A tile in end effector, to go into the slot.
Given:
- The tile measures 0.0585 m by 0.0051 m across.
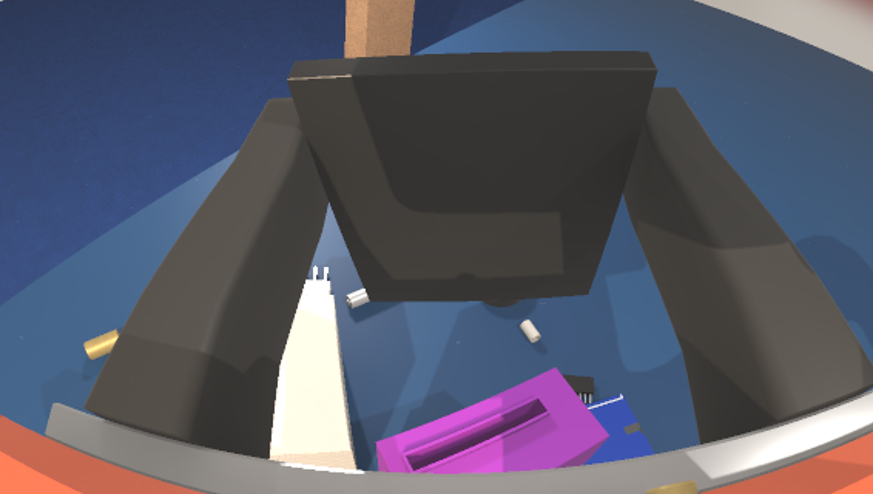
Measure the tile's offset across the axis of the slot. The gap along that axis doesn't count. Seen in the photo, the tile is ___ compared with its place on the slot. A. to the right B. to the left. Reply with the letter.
B
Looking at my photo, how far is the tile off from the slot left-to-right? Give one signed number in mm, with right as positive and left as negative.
-12.7 mm
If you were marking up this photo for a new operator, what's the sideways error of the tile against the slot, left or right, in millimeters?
Left, 12.7 mm
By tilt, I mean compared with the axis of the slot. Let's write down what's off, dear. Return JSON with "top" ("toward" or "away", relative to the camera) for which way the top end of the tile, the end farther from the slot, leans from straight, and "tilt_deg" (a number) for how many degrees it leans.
{"top": "toward", "tilt_deg": 14}
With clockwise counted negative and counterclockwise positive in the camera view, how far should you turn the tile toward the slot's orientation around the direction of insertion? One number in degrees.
+27°
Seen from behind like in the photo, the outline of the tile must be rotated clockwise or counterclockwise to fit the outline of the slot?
counterclockwise
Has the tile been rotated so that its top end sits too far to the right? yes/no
no
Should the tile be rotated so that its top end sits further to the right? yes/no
yes
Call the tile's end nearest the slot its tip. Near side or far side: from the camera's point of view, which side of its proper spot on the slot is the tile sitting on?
Far side
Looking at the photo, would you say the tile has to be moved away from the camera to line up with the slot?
No
